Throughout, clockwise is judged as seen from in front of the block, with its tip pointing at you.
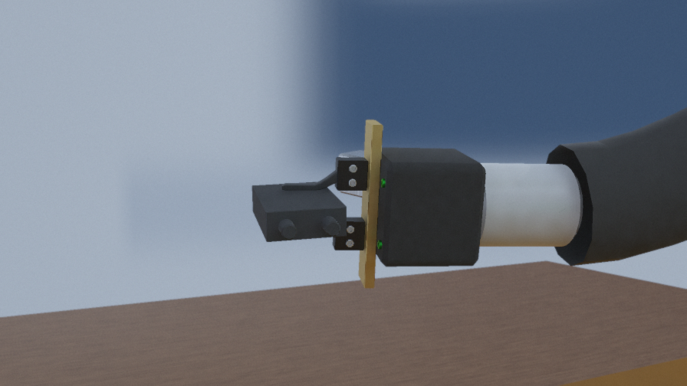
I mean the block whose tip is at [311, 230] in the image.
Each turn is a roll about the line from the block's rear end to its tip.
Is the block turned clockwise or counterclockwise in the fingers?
Counterclockwise
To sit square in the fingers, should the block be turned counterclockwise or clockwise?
Clockwise
